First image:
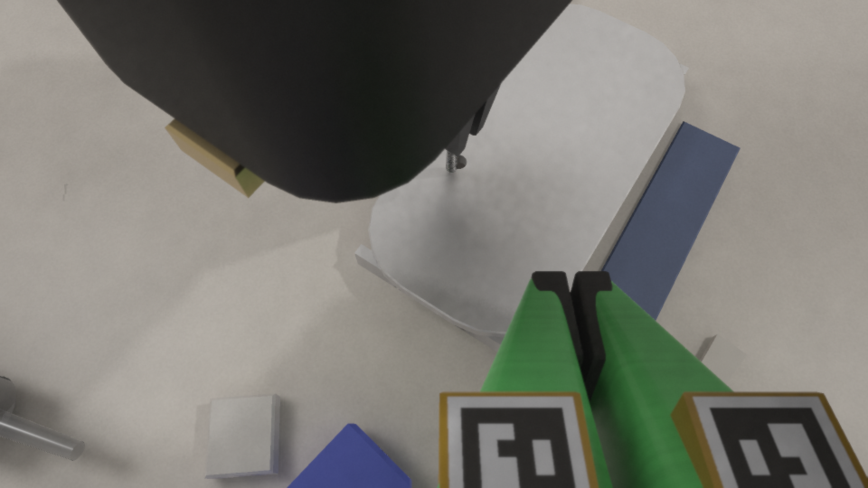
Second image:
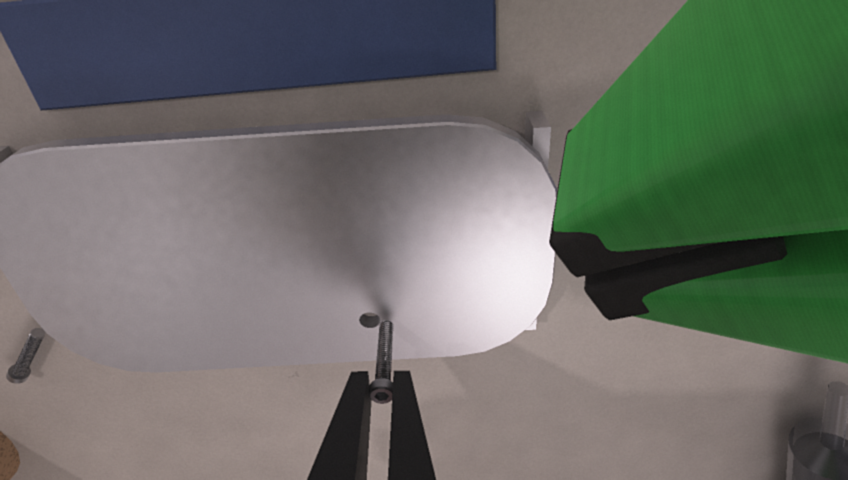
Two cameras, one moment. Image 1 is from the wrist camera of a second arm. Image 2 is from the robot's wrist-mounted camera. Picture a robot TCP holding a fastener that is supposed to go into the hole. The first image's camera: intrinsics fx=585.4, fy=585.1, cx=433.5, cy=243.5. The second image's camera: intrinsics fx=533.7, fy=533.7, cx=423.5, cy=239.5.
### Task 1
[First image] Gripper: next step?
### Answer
Move the fastener 1.8 mm to the right and 3.1 mm further from the camera. Then slide it straight in.

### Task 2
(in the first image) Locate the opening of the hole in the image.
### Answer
(458, 161)

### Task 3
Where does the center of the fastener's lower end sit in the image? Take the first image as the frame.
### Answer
(451, 168)

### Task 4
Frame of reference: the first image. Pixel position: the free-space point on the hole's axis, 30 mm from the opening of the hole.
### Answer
(464, 90)

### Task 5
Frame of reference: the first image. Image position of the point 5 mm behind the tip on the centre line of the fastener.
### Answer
(451, 158)

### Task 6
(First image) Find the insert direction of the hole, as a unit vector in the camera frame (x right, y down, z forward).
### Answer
[0.00, 0.40, 0.92]

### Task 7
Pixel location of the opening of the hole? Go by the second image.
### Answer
(369, 320)

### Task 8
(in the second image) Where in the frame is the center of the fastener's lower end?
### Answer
(386, 324)

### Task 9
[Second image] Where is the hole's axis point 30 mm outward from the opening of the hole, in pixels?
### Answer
(356, 447)

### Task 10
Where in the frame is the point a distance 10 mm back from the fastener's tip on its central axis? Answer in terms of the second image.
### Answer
(384, 361)

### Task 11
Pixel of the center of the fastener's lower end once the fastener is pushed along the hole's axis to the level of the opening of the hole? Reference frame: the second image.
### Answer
(386, 319)

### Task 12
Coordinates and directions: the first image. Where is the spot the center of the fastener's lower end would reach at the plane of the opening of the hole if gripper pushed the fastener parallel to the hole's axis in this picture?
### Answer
(451, 171)

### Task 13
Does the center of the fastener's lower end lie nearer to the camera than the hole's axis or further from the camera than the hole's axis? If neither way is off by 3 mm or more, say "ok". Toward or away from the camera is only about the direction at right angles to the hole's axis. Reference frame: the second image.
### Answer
ok
